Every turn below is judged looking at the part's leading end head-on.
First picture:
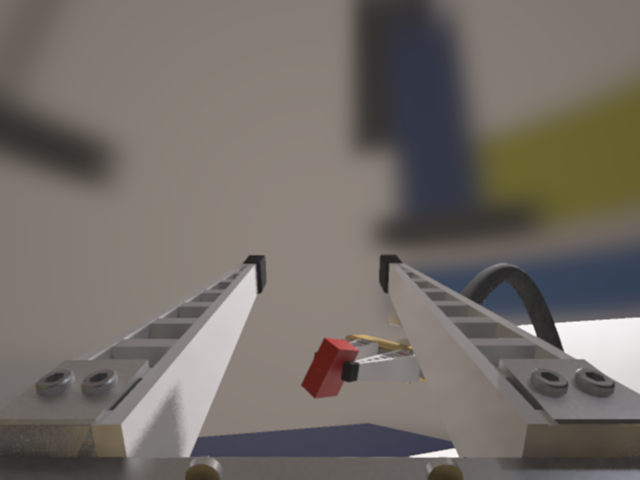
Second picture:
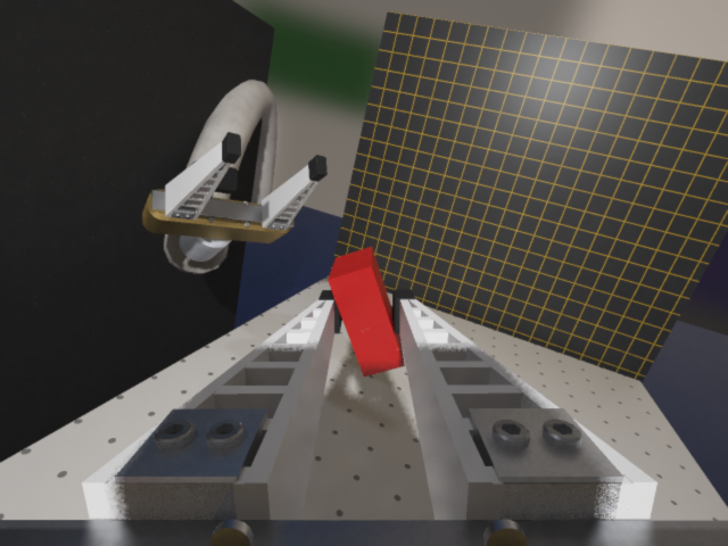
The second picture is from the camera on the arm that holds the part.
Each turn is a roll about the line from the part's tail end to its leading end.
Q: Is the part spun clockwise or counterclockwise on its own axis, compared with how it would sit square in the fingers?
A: clockwise
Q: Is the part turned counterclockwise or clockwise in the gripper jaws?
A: clockwise
